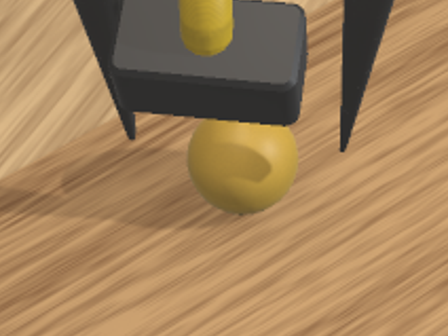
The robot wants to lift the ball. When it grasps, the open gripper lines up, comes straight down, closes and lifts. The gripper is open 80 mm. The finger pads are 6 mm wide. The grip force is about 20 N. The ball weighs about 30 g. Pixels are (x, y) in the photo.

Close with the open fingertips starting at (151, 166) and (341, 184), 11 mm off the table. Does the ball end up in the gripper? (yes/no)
yes
